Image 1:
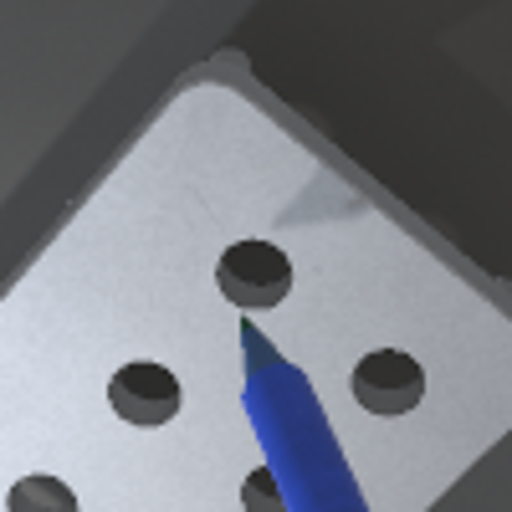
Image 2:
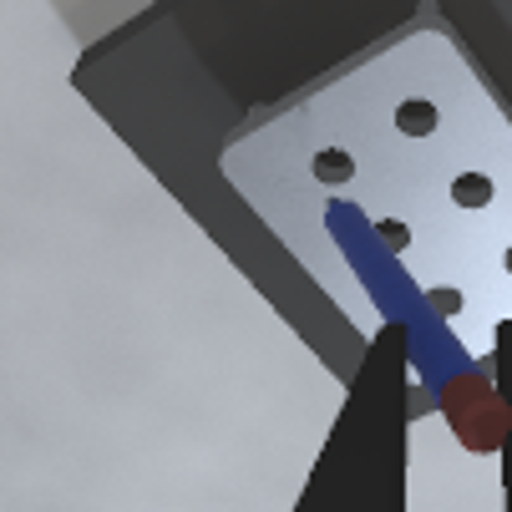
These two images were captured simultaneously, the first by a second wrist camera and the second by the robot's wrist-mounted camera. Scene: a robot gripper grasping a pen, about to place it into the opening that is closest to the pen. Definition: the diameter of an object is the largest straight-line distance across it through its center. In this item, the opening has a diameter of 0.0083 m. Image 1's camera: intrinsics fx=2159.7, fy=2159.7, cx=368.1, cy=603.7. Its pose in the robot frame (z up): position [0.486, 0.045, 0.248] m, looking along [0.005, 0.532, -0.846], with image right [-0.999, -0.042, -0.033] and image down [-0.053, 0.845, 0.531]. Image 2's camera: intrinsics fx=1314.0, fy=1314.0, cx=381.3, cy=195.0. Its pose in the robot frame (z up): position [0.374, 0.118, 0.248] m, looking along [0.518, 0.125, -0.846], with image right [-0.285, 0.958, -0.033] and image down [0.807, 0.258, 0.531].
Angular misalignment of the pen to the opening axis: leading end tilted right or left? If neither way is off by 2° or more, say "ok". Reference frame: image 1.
Left
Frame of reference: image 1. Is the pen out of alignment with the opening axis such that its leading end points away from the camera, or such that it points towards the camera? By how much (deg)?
Towards, 7°
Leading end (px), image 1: [242, 316]
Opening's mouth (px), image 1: [254, 275]
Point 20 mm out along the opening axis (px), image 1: [238, 356]
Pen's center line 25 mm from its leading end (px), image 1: [308, 464]
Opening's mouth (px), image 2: [333, 166]
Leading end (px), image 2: [329, 197]
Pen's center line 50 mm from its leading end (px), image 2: [393, 290]
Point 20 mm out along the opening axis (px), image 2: [325, 224]
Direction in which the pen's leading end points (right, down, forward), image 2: [-0.22, -0.27, 0.94]
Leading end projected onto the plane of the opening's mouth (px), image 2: [333, 169]
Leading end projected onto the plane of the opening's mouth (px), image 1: [250, 276]
